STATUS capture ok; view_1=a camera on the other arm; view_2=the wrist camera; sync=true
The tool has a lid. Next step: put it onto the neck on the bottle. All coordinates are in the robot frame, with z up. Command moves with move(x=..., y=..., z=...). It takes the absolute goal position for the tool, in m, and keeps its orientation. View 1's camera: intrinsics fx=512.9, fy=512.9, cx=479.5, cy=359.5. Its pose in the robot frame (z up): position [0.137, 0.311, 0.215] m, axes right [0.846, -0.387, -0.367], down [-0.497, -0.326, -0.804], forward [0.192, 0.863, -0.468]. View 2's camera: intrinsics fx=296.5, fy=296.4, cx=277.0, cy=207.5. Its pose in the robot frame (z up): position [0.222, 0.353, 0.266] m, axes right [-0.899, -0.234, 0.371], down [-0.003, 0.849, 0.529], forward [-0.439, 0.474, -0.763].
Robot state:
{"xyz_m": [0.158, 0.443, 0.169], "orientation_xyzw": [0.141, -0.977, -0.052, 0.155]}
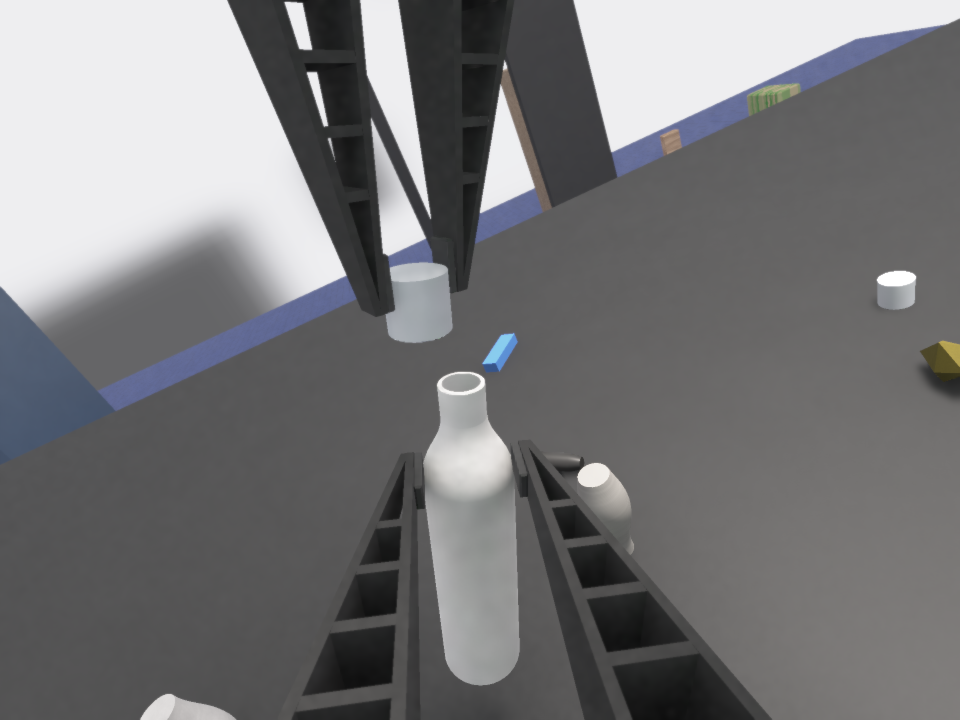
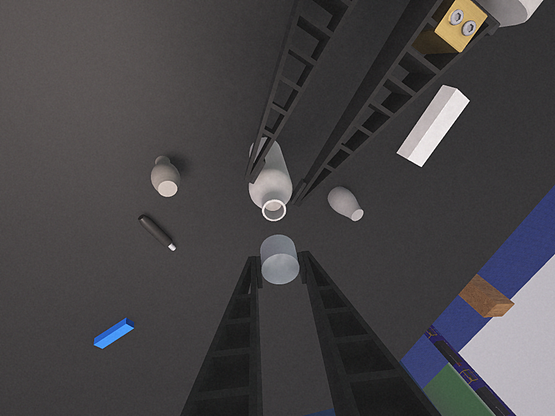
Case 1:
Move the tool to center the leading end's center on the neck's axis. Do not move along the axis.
move(x=0.162, y=0.427, z=0.166)
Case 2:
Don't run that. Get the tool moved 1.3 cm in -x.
move(x=0.145, y=0.443, z=0.169)
